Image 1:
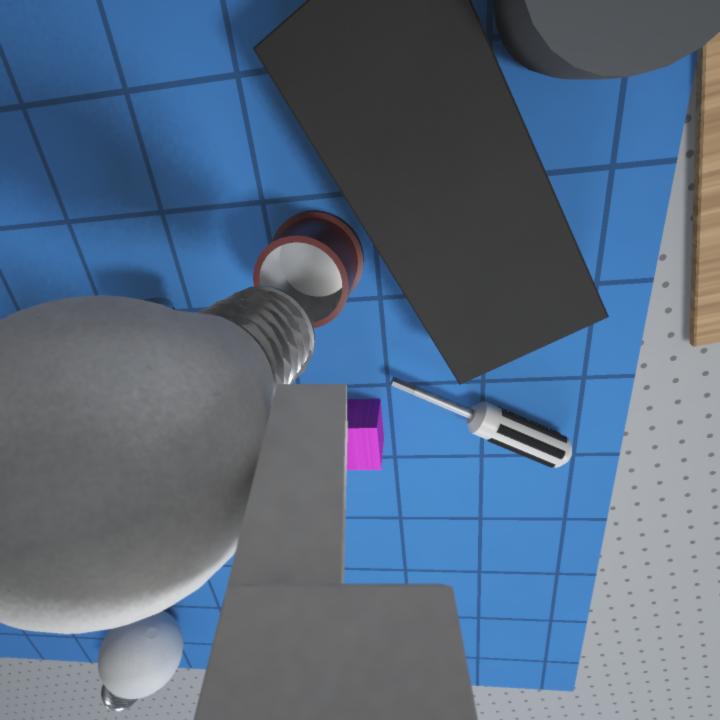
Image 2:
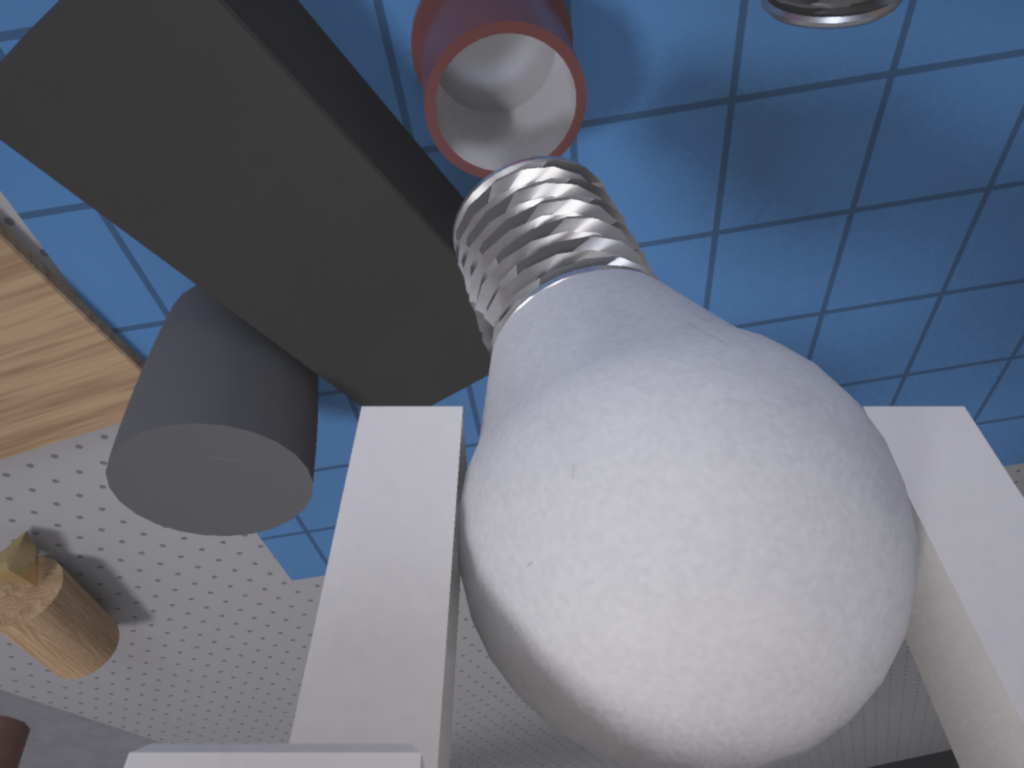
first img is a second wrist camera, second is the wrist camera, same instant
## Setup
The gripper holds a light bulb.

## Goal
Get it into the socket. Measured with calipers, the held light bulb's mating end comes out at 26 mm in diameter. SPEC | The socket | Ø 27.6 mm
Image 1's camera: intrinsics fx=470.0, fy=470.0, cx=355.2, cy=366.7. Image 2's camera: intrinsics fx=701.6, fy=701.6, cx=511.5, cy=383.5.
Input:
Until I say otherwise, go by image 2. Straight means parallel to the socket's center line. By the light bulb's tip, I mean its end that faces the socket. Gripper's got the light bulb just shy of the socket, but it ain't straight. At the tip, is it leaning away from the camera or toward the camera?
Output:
Toward
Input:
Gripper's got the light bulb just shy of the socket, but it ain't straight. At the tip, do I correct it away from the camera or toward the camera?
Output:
Away
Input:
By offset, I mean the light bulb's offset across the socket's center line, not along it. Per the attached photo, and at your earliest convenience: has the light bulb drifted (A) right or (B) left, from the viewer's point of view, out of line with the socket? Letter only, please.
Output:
B
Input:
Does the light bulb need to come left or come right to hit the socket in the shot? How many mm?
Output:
Right, 0.7 mm
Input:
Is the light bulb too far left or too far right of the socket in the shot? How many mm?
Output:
Left, 0.7 mm
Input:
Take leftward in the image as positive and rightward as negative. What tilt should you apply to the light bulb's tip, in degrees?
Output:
-8°
